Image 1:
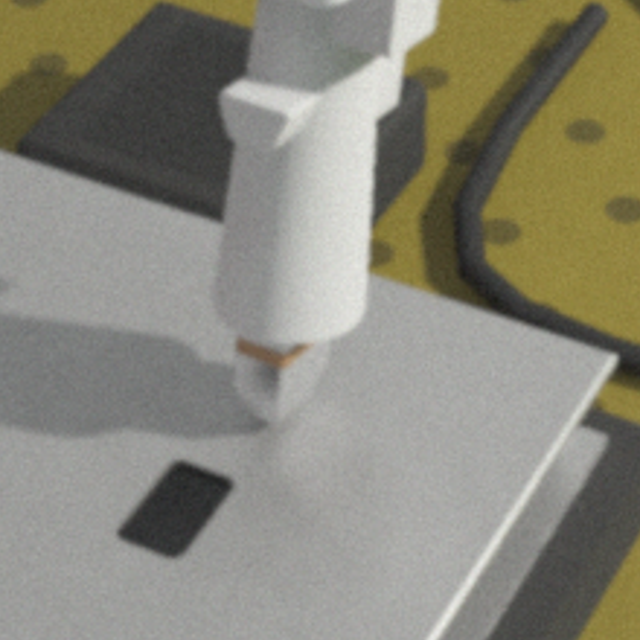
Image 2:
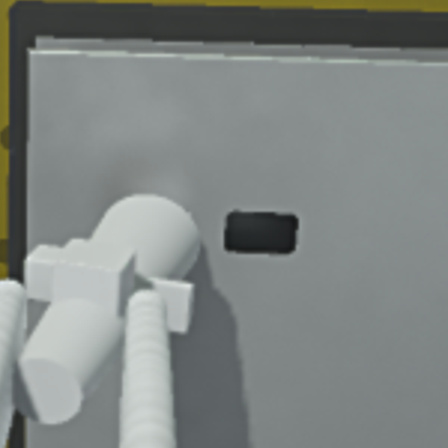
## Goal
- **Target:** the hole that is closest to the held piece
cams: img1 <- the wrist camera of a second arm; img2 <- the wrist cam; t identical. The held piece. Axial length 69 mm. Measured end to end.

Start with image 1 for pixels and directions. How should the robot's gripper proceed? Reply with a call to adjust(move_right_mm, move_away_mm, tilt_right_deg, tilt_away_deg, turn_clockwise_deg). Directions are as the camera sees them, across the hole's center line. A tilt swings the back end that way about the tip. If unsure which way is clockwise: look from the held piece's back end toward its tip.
adjust(-11.4, -13.5, -7, -11, -2)

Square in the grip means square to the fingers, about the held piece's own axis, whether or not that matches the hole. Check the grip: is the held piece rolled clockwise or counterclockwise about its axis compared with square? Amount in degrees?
0 deg
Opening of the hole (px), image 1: [175, 508]
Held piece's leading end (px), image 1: [277, 405]
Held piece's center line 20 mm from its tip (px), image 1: [295, 240]
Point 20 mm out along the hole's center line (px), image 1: [163, 366]
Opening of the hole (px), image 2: [260, 233]
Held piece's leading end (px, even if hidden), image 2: [164, 217]
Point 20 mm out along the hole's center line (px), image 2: [274, 274]
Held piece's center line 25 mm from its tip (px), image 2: [131, 264]
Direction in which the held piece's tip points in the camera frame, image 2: [0.30, -0.30, 0.90]
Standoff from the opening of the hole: 0.9 mm
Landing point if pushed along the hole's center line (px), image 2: [164, 215]
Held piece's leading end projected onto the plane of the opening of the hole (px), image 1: [277, 411]
